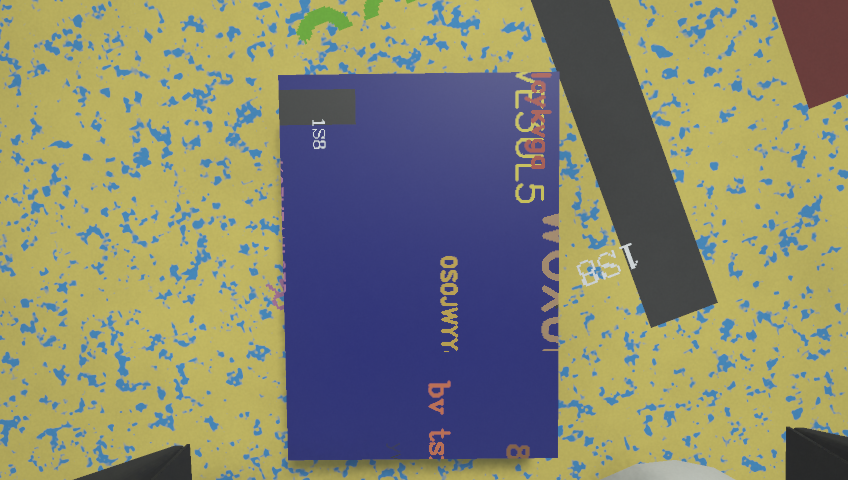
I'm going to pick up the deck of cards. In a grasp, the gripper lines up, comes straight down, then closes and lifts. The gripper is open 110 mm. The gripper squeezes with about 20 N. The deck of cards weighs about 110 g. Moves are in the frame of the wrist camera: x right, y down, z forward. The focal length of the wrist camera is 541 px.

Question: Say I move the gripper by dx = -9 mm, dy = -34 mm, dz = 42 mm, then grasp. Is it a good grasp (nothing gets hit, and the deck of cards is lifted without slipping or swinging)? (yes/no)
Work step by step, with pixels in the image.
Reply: Open fingertips: (225, 276) and (643, 263)
Their height above the table: 13 mm
Way in: clear.
The fingers overlap it by 6 mm from their tips.
Width at the pads: 68 mm
Once gripped, the pads press on it head-on.
Weight: about 110 g
Center of mass: (421, 266), 1 mm horizontally from the middle of where it's gripped
The pads can hold that.
Answer: yes
